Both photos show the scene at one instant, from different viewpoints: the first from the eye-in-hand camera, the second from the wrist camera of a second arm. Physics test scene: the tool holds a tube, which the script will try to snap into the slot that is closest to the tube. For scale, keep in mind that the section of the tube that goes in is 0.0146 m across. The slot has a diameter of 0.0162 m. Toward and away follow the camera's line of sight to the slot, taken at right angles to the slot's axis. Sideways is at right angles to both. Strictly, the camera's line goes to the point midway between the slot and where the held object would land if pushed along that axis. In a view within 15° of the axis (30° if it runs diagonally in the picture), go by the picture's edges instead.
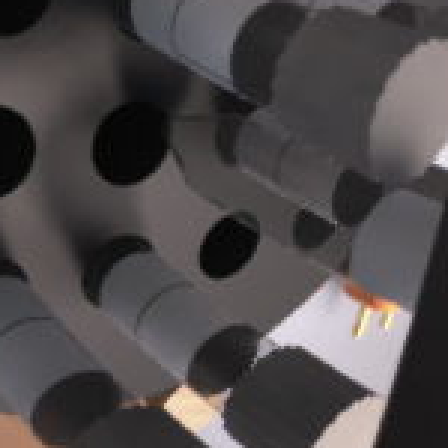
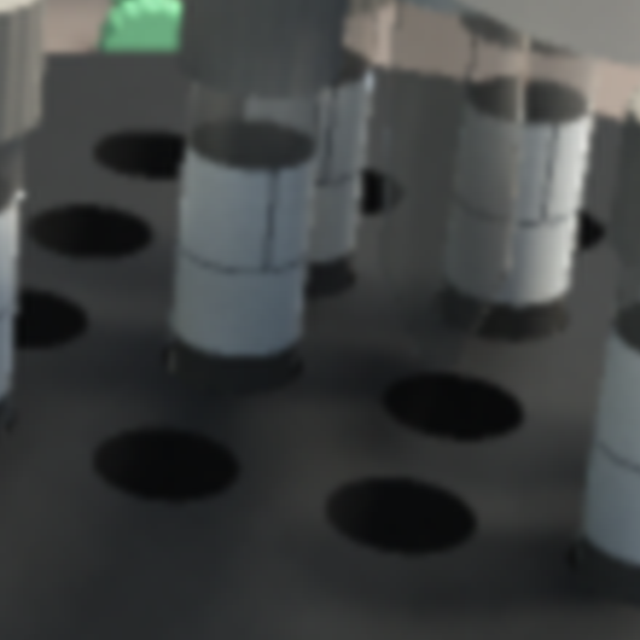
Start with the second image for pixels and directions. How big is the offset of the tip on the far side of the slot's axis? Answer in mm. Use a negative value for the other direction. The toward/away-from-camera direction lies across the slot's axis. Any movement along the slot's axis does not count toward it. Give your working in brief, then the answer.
The second image: tip at (438, 365), slot at (453, 406)
The first image: tip at (170, 127), slot at (132, 144)
Let g be the gap along the axis, d the offset away from the second image's camera, and s the offset to the right in the second image
s ≈ -2.2 mm
In the second image it looks 4.5 mm out along the axis: 0.88 g + 0.47 d = 4.5
In the first image it looks -6.4 mm across the axis (down is positive): -0.71 d + 0.7 s = -6.4
Solving: g = 1.5 mm, d = 6.8 mm
=> +6.8
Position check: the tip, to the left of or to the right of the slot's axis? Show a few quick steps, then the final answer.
Tip at (438, 365), slot at (453, 406)
Gap along the axis ≈ 1.5 mm
Pushed straight in, it lands at (437, 376)
Its miss has a component of 19.8 px to the left
Scale that way ≈ 8.84 px/mm
Offset = 19.8 / 8.84 = 2.2 mm
=> left
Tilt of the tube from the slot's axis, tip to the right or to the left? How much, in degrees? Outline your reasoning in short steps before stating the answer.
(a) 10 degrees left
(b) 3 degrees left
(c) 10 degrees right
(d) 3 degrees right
Tip at (438, 365)
30 mm back along its center line: (454, 125)
If it were straight, that would be at (469, 126)
The difference has a component of 14.1 px to the left
At about 9.14 px/mm, that's 14.1 / 9.14 = 1.5 mm
Its rear end leans asin(1.5 / 30) = 3° that way, so its tip points to the right
=> d
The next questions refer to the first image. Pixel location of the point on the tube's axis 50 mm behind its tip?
(415, 252)
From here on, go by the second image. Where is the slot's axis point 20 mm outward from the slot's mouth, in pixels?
(474, 247)
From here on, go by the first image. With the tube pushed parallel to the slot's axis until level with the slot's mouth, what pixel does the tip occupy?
(165, 123)
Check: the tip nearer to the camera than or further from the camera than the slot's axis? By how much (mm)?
further, 3.4 mm
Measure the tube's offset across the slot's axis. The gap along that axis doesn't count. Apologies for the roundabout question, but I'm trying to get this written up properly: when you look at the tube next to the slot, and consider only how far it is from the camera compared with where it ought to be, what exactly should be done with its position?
Move it closer to the camera
